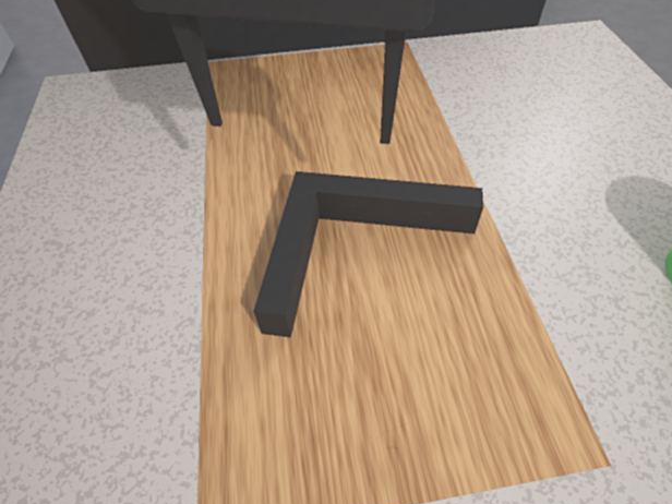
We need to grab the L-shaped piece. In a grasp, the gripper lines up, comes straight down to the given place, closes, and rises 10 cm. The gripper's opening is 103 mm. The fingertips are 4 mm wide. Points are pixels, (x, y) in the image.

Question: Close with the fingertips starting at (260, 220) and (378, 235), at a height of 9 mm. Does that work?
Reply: Yes
